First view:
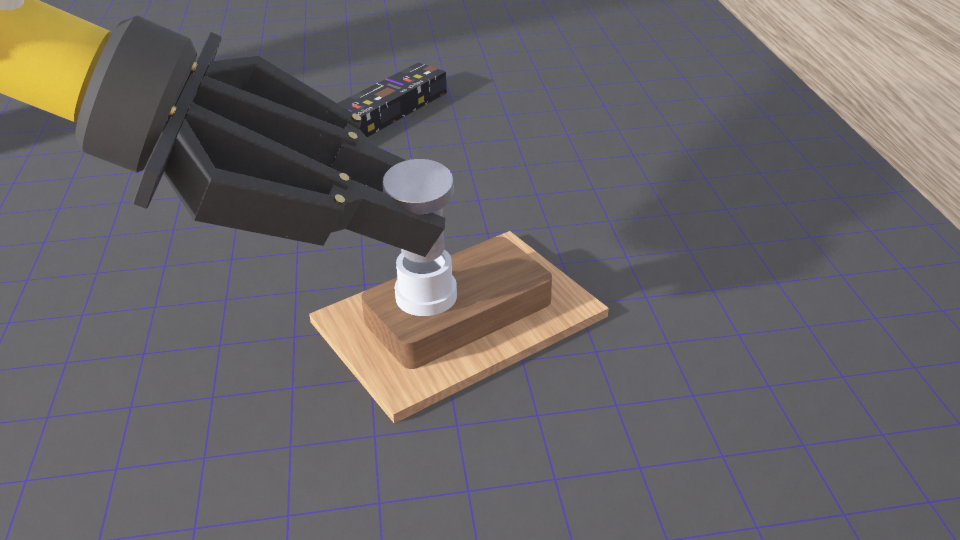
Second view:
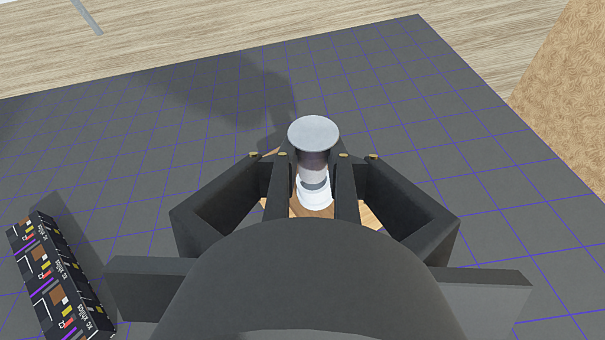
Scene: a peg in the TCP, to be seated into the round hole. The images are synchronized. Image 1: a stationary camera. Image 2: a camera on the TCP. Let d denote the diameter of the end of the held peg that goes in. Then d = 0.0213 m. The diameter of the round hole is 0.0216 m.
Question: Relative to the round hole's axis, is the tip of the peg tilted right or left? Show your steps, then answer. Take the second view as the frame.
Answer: Tip at (312, 174)
30 mm back along its center line: (312, 147)
If it were straight, that would be at (307, 148)
The difference has a component of 5.4 px right
At about 1.49 px/mm, that's 5.4 / 1.49 = 3.6 mm
Its rear end leans asin(3.6 / 30) = 7° that way, so its tip points left
Answer: left
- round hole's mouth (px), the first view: (423, 261)
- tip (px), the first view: (423, 250)
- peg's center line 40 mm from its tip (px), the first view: (418, 187)
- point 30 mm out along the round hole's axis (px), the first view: (420, 210)
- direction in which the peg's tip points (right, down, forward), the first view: [0.00, 0.72, 0.69]
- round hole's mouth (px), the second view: (313, 178)
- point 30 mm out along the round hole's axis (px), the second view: (308, 154)
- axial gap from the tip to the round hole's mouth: 6.6 mm
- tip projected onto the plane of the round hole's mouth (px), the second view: (313, 178)
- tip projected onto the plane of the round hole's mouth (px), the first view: (423, 261)
